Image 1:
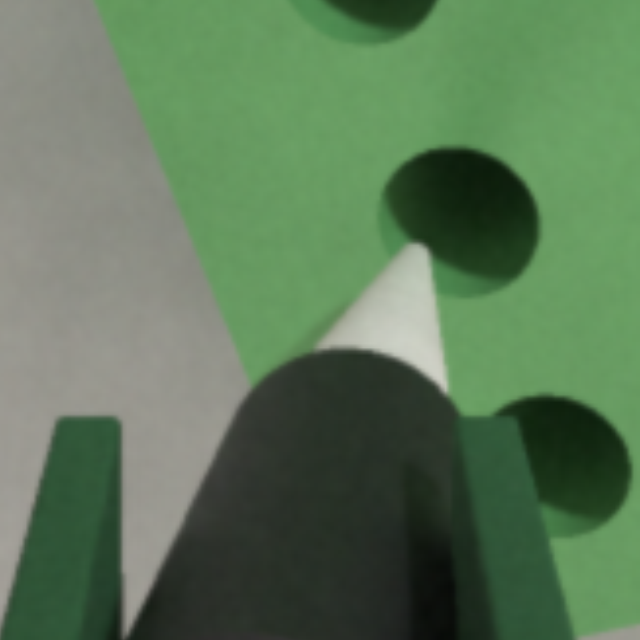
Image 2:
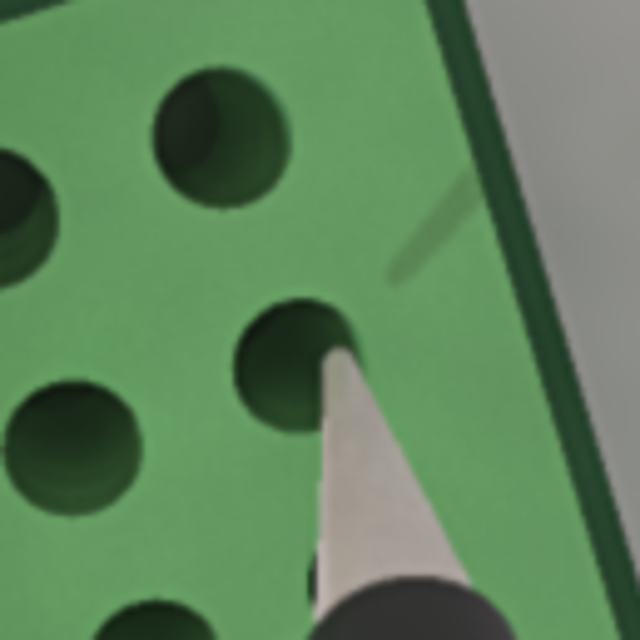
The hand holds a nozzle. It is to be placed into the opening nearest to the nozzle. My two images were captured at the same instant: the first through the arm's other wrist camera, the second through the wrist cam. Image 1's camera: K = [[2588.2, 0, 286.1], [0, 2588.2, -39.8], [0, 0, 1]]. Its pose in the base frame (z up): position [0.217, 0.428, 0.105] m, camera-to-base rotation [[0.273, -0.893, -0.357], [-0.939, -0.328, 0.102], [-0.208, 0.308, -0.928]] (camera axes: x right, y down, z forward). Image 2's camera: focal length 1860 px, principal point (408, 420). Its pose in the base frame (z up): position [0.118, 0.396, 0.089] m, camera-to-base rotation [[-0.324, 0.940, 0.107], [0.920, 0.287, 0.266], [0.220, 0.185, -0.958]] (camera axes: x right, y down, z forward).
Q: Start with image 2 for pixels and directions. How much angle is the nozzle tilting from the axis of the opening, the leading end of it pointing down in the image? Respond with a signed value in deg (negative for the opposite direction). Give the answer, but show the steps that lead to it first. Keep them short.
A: Leading end at (339, 361)
30 mm back along its center line: (372, 510)
If it were straight, that would be at (416, 425)
The difference has a component of 84.6 px down in the image
At about 13.59 px/mm, that's 84.6 / 13.59 = 6.2 mm
Its tail end leans asin(6.2 / 30) = 12° that way, so its leading end points up in the image
Answer: -12

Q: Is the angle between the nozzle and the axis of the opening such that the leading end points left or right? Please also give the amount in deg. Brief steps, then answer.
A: Leading end at (339, 361)
30 mm back along its center line: (372, 510)
If it were straight, that would be at (416, 425)
The difference has a component of 41.8 px left
At about 13.6 px/mm, that's 41.8 / 13.6 = 3.1 mm
Its tail end leans asin(3.1 / 30) = 6° that way, so its leading end points right
Answer: 6° right

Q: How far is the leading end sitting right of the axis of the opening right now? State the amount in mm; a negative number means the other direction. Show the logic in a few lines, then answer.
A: Leading end at (339, 361), opening at (300, 366)
Gap along the axis ≈ 4.3 mm
Pushed straight in, it lands at (330, 353)
Its miss has a component of 29.9 px right
Scale that way ≈ 11.07 px/mm
Offset = 29.9 / 11.07 = 2.7 mm
Answer: 2.7
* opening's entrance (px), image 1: (458, 222)
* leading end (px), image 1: (414, 258)
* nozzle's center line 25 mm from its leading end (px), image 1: (388, 342)
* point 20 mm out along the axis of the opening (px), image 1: (415, 341)
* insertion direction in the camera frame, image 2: [-0.22, -0.18, 0.96]
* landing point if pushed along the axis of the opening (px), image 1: (423, 234)
